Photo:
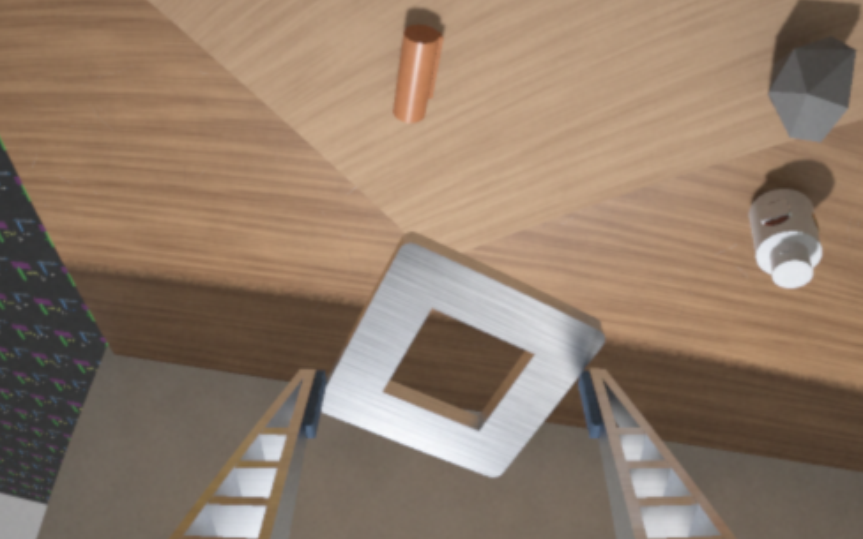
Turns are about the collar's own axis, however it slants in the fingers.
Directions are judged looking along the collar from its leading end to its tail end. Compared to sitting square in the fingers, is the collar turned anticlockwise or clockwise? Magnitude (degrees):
Anticlockwise, 27.8 deg

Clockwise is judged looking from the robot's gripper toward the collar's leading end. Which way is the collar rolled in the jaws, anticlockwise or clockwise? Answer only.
Clockwise

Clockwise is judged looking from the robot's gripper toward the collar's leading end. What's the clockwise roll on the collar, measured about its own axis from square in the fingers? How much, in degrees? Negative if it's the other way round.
+27.8

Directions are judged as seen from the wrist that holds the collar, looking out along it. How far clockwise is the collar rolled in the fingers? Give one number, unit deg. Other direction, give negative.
+27.8
